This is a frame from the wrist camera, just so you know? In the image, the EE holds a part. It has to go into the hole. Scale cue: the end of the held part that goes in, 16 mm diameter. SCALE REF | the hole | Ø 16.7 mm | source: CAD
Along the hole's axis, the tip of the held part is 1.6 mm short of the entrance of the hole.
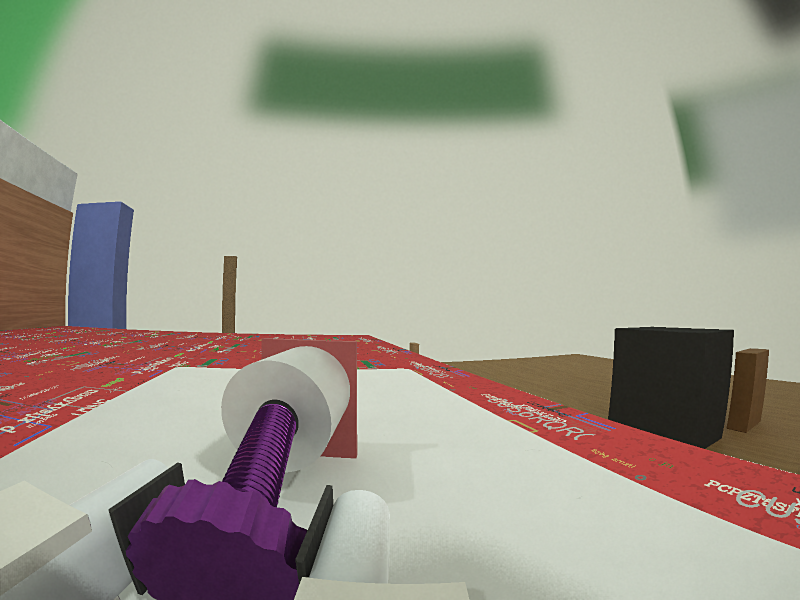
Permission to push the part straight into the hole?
Not yet. Swing the part's back end 8.3° left and 8.2° up in the image, pivoting on its tip. Then slide it straight in.
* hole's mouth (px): [277, 421]
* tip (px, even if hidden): [275, 422]
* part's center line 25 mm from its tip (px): [262, 457]
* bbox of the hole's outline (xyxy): [256, 399, 298, 441]
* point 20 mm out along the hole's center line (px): [257, 439]
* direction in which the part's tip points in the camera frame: [-0.15, -0.12, 0.98]
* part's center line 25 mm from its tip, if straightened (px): [249, 446]
